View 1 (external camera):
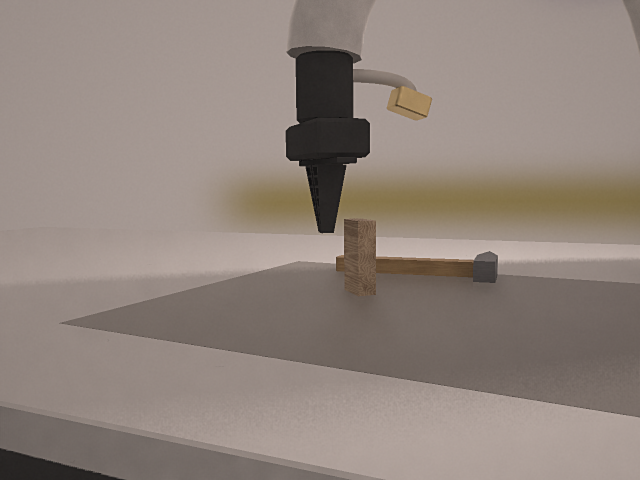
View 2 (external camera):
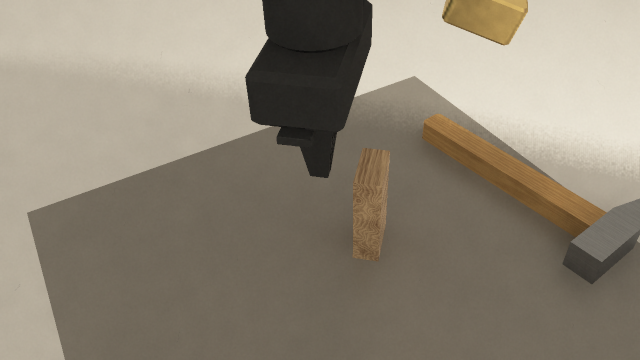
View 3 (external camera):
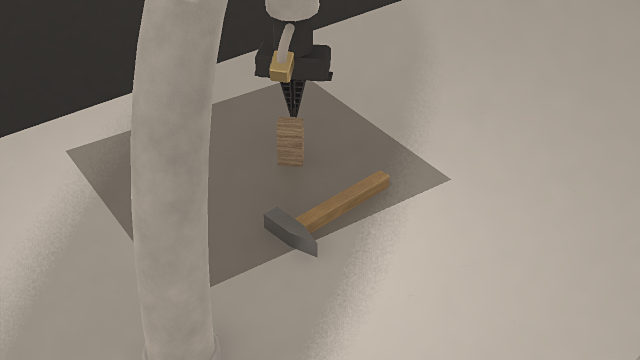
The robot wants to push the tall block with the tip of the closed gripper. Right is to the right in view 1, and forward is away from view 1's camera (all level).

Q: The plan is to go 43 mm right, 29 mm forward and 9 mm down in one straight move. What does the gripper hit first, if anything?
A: The tall block
